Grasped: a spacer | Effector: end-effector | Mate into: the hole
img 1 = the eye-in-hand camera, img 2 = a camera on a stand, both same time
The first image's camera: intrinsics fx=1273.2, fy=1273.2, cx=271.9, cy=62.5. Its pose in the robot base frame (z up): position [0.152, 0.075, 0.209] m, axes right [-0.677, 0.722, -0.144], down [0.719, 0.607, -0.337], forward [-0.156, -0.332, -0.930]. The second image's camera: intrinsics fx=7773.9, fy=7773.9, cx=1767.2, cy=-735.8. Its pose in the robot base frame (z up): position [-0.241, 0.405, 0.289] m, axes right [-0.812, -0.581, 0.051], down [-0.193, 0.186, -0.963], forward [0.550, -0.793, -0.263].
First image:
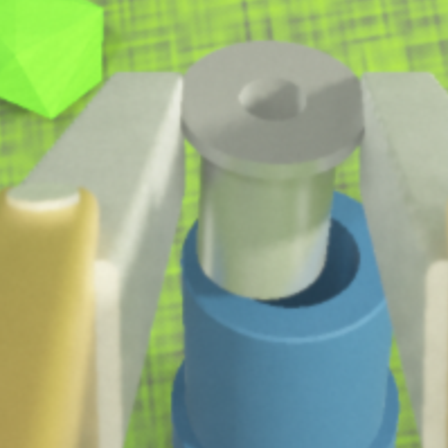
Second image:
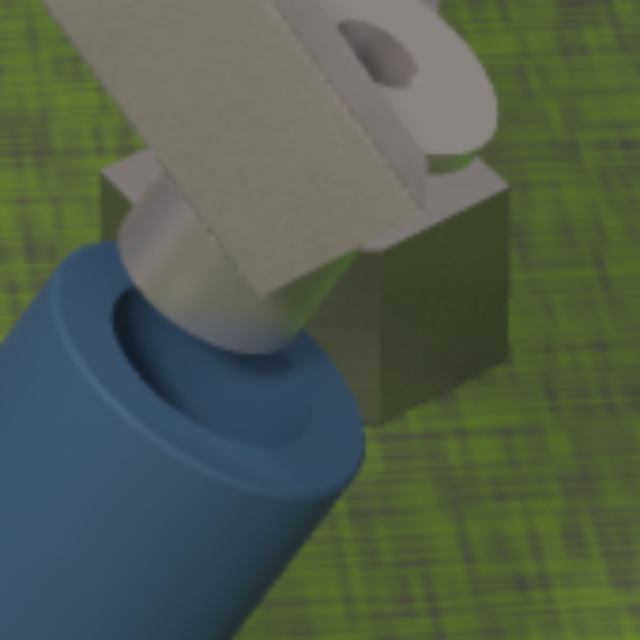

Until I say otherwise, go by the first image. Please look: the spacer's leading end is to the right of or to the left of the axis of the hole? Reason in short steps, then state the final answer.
Tip at (261, 249), hole at (290, 255)
Gap along the axis ≈ 4.0 mm
Pushed straight in, it lands at (261, 273)
Its miss has a component of 28.8 px to the left
Scale that way ≈ 8.42 px/mm
Offset = 28.8 / 8.42 = 3.4 mm
So: Left
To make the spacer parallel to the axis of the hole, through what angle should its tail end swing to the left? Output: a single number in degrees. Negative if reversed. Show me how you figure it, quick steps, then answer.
Tip at (261, 249)
20 mm back along its center line: (271, 119)
If it were straight, that would be at (263, 117)
The difference has a component of 8.1 px to the right
At about 9.41 px/mm, that's 8.1 / 9.41 = 0.9 mm
Its tail end leans asin(0.9 / 20) = 3° that way, so its tip points to the left
So: +3
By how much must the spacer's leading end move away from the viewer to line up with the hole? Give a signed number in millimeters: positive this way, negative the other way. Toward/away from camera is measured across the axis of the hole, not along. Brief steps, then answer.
The first image: tip at (261, 249), hole at (290, 255)
The second image: tip at (208, 279), hole at (212, 364)
Let g be the gap along the axis, d the offset away from the first image's camera, and s the offset to the right in the first image
s ≈ -3.4 mm
In the first image it looks 0.5 mm out along the axis: 0.69 g + 0.72 d + 0.01 s = 0.5
In the second image it looks -3.9 mm across the axis (right is positive): 0.97 d + 0.25 s = -3.9
Solving: g = 4.1 mm, d = -3.1 mm
So: +3.1
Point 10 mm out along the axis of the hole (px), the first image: (292, 194)
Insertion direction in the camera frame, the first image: [-0.02, 0.79, 0.61]
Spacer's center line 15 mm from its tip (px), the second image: (318, 132)
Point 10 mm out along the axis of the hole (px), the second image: (287, 264)
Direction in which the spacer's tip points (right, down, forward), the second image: [-0.59, 0.74, 0.32]
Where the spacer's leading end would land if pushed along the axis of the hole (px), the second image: (179, 318)
